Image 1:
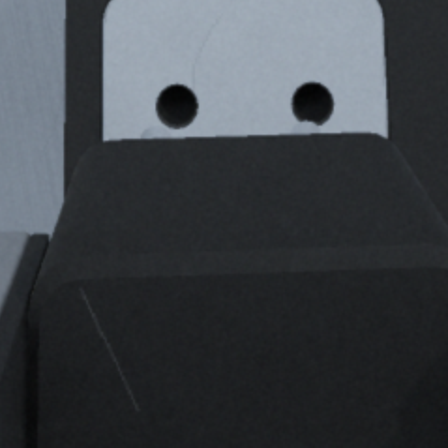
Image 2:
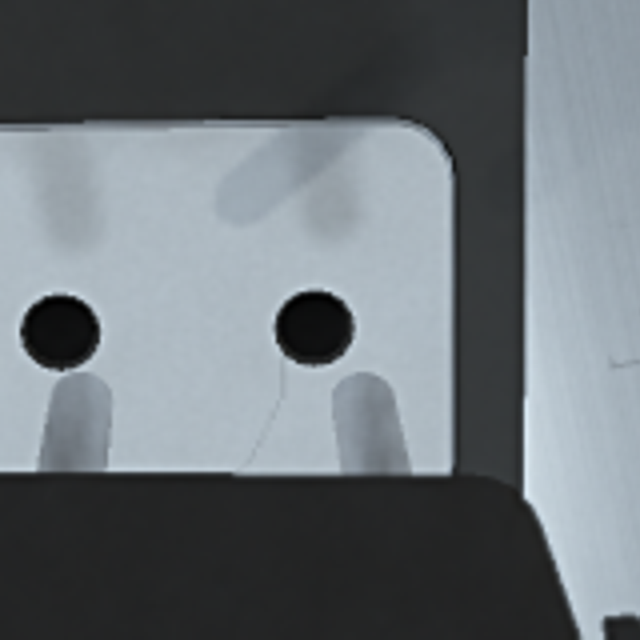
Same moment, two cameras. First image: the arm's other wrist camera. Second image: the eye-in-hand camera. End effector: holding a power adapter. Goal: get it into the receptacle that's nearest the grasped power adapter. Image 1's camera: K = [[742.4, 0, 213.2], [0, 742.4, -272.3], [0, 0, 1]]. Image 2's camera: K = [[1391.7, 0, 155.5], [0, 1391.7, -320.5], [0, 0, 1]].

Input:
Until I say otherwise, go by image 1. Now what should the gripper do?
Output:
Shift the power adapter 2 mm right and 1 mm towards the camera. Then push it straight in.
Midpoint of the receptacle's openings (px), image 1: (244, 105)
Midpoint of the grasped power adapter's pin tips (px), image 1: (231, 140)
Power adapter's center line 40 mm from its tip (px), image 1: (259, 367)
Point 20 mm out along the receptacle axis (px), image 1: (251, 171)
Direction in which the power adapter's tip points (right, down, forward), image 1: [-0.03, 0.13, 0.99]
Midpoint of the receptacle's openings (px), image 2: (187, 330)
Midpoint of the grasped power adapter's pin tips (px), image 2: (221, 398)
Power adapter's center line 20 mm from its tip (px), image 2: (227, 622)
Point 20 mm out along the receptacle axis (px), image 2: (194, 512)
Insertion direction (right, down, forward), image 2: [0.00, -0.09, 1.00]
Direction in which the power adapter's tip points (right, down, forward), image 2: [0.03, -0.09, 1.00]
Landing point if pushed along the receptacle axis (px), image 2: (215, 320)
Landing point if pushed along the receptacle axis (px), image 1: (229, 111)
